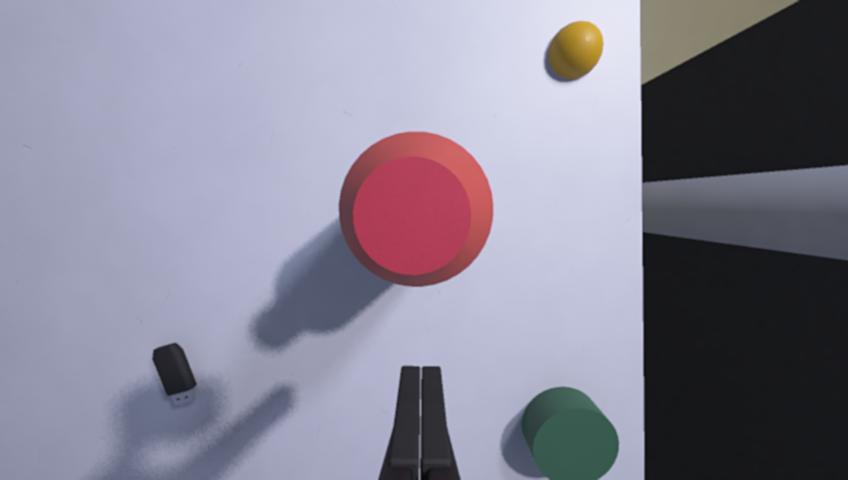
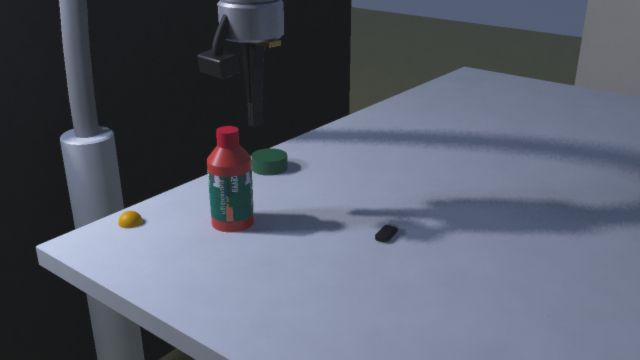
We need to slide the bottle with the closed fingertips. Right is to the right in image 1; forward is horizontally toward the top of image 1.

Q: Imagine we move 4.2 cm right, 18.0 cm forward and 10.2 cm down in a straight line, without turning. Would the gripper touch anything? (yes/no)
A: yes
